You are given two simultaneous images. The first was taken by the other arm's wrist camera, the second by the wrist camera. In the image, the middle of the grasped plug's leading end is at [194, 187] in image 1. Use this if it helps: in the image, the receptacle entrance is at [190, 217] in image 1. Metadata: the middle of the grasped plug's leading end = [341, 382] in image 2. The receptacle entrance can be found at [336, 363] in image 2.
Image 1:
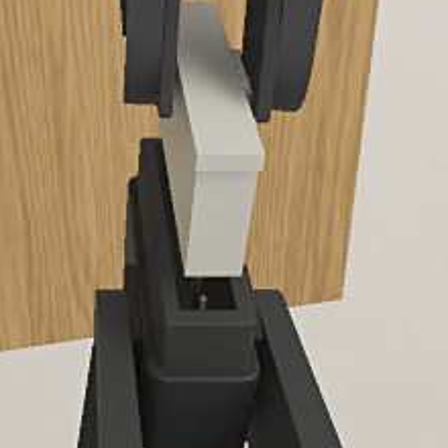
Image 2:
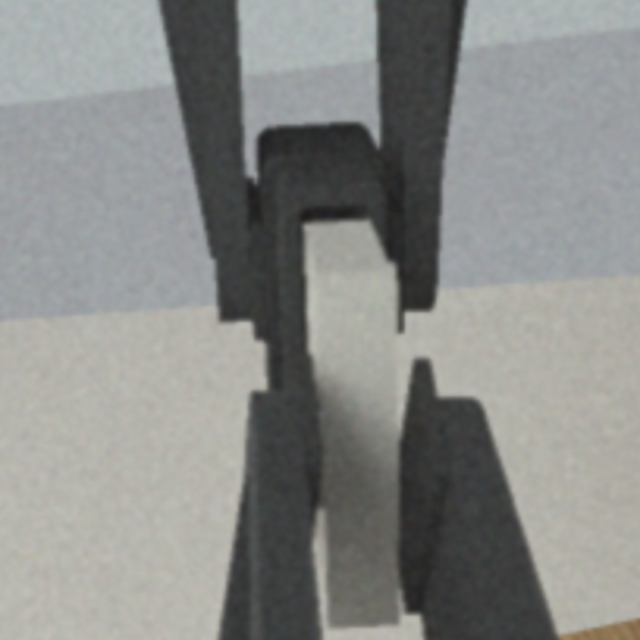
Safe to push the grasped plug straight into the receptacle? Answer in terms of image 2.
Yes. It's lined up and straight, so guide it straight in.
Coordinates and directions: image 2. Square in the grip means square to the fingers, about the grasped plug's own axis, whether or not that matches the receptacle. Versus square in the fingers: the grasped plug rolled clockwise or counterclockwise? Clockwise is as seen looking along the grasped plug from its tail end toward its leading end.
counterclockwise
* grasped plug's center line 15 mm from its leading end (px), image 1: [205, 90]
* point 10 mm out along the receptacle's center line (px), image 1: [197, 157]
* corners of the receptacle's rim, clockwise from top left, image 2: [299, 207], [365, 203], [371, 508], [309, 511]
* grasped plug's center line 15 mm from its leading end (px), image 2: [356, 443]
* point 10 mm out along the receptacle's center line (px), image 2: [346, 400]
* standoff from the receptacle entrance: 5 mm
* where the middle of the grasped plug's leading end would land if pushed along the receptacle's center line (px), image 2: [336, 363]
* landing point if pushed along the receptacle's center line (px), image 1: [191, 217]
